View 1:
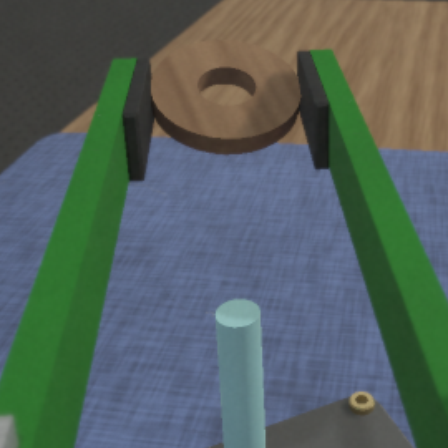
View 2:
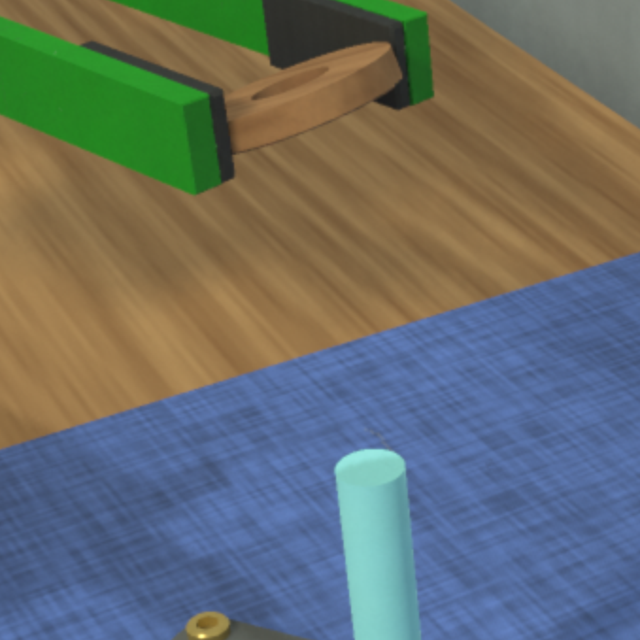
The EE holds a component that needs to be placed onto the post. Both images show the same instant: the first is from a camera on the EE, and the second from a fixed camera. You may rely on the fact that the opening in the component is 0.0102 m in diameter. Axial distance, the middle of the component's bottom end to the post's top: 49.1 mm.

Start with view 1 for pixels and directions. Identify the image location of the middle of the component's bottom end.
(225, 102)

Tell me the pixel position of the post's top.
(237, 312)

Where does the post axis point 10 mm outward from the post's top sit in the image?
(235, 271)

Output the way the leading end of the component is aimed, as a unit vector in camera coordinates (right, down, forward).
[-0.13, 0.76, 0.64]

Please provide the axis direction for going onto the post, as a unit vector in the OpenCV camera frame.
[0.01, 0.94, 0.35]

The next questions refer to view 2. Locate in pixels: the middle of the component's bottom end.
(303, 114)

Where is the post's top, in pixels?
(370, 467)

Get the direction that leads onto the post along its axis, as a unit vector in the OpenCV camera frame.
[-0.01, 0.84, 0.55]

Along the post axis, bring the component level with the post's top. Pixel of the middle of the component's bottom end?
(341, 451)

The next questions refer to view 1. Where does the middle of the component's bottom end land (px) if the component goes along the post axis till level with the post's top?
(237, 331)

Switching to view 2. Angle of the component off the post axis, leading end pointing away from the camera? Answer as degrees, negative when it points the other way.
-13

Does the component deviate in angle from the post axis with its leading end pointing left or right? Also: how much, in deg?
Right, 17 deg

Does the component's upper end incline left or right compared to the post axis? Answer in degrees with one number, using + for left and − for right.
17

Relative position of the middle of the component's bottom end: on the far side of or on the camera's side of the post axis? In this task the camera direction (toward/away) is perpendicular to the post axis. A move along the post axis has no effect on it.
Far side

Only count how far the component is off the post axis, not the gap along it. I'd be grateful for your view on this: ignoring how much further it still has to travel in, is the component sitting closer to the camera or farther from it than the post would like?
farther

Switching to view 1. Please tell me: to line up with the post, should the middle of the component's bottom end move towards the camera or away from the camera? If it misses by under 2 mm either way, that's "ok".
Away

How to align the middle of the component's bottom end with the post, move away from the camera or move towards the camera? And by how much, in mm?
Away, 6 mm
